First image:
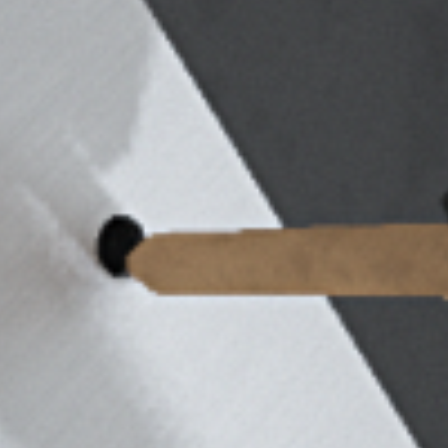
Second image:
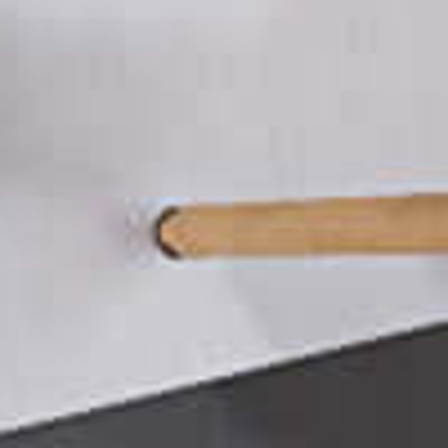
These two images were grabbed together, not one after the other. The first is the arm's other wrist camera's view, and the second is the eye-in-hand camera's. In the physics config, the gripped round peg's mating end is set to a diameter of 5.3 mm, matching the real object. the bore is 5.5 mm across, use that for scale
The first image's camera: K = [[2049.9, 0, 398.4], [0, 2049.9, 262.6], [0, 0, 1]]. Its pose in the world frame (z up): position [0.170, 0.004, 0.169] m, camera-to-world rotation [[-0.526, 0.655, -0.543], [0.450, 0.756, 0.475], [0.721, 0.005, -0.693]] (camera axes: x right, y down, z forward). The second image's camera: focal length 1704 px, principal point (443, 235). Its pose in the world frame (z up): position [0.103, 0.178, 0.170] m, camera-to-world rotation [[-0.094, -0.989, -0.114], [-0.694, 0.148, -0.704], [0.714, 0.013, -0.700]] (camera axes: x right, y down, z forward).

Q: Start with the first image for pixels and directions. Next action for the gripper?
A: Tilt the gripped round peg's rear end 3° away from the camera, pivoting on its tip. Shift the gripped round peg 1 mm up in the image and 1 mm toward the camera. Then push it straight in.
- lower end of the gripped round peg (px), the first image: (138, 263)
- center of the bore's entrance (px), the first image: (122, 246)
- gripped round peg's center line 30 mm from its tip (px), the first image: (376, 260)
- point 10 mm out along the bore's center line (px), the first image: (198, 246)
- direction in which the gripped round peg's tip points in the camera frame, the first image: [-0.69, 0.01, 0.73]
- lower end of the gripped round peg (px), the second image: (169, 232)
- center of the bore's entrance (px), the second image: (177, 232)
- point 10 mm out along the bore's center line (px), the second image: (239, 234)
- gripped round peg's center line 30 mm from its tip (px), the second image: (384, 225)
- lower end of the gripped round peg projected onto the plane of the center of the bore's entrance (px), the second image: (162, 232)
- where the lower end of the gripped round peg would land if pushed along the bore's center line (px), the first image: (130, 263)
